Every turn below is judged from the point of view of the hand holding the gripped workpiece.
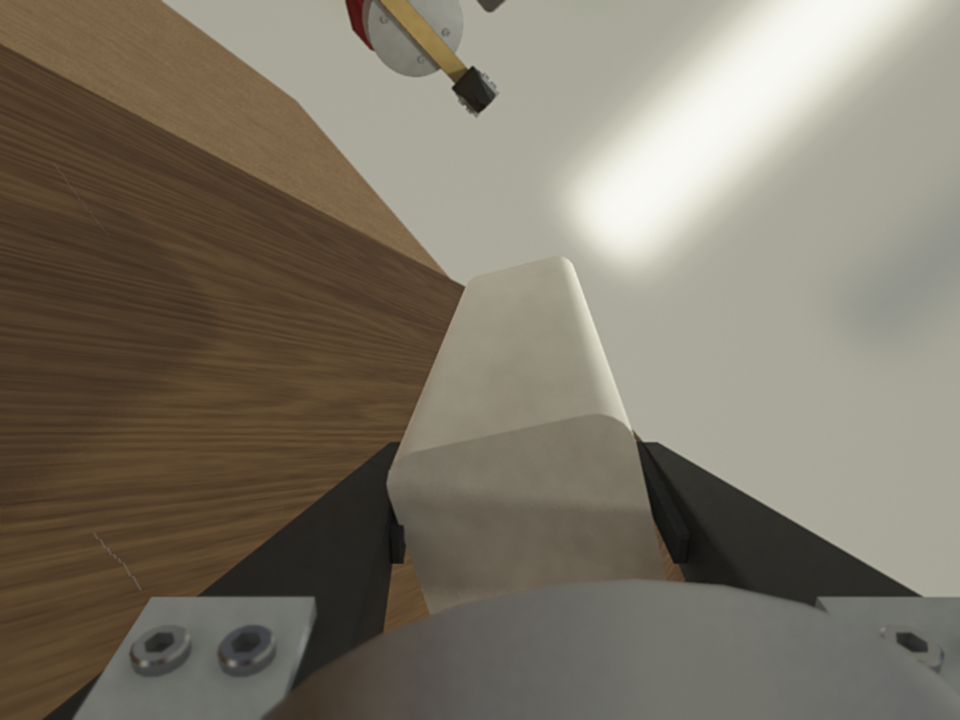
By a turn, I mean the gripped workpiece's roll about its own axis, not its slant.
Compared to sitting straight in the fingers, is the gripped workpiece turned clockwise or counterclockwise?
counterclockwise
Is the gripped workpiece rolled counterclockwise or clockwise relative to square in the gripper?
counterclockwise
